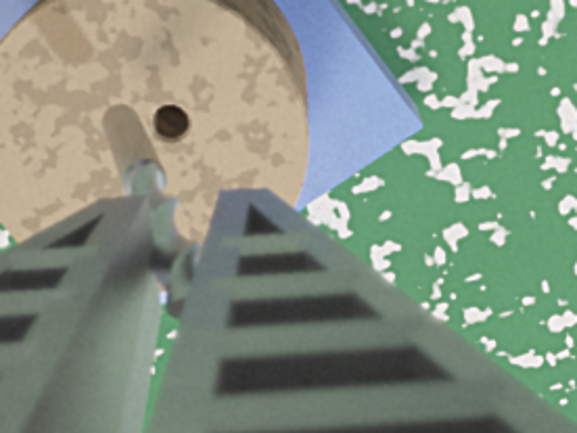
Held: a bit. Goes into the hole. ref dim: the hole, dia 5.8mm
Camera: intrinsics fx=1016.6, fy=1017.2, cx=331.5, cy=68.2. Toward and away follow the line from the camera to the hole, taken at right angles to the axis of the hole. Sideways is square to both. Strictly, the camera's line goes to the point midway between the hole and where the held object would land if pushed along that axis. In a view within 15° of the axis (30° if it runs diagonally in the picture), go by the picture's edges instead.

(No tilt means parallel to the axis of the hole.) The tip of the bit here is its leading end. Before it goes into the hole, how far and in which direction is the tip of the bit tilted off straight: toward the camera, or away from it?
12° away from the camera
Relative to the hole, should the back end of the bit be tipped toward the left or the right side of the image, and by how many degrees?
Toward the left side, 12 degrees
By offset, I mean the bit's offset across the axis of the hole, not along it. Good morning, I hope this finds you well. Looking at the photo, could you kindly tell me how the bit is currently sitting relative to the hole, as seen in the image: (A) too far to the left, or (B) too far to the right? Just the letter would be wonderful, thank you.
A
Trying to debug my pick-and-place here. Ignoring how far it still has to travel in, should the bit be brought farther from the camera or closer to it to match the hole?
Farther
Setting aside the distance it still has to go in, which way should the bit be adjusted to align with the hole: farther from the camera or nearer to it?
Farther
